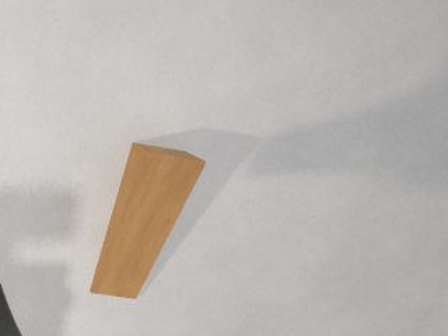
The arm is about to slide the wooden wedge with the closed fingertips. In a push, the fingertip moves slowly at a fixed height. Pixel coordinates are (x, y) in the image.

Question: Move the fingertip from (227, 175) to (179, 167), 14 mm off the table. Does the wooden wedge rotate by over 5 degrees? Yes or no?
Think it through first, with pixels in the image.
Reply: In the image, it goes mostly left.
The center of mass is at (144, 212). Projected to the push's height, it's at (148, 217).
The push's line passes above the center of mass.
Pushing left, above the center of mass, turns it counterclockwise.
Answer: Yes
